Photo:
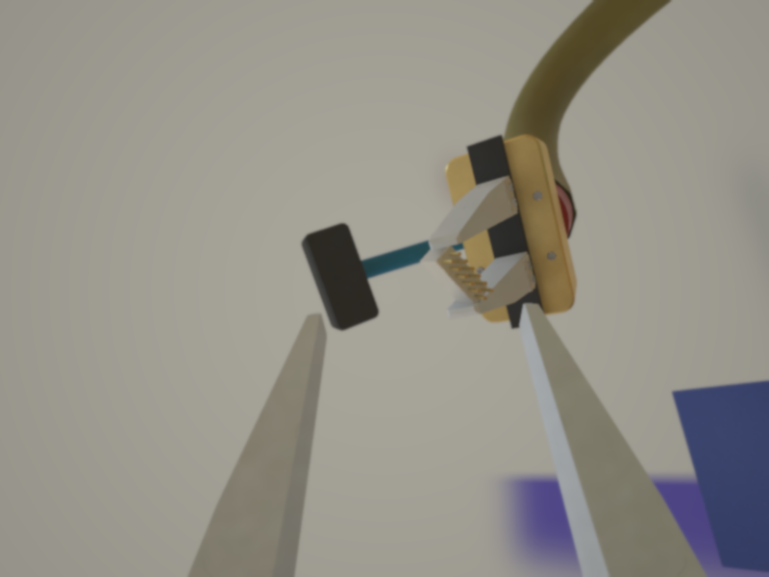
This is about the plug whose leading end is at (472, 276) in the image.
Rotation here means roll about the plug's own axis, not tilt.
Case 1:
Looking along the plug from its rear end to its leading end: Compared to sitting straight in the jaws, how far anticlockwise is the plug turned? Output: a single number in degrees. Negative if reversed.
-30

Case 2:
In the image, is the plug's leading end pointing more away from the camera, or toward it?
toward
